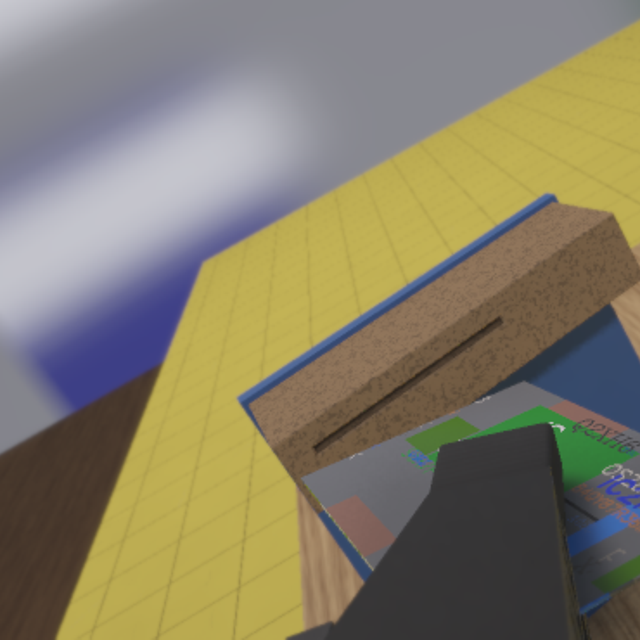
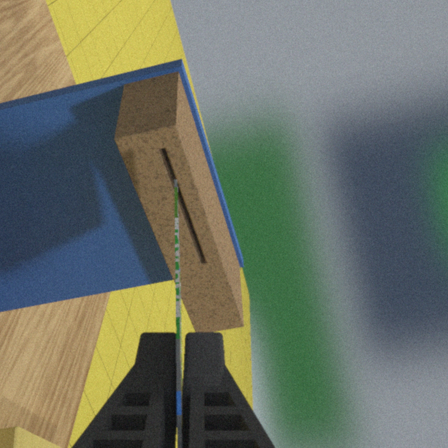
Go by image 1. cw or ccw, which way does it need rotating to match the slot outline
ccw
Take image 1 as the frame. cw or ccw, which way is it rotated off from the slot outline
cw
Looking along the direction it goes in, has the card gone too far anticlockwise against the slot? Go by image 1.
No
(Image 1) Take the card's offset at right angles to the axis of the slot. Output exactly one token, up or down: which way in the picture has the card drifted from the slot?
down
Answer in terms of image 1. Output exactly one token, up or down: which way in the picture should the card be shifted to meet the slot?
up
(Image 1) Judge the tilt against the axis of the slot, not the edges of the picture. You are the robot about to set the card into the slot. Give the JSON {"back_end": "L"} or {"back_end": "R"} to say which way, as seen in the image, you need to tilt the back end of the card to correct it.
{"back_end": "L"}
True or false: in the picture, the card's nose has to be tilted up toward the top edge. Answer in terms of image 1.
True
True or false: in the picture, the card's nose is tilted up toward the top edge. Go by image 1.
False
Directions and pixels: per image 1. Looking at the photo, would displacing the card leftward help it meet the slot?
No
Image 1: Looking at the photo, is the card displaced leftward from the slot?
Yes
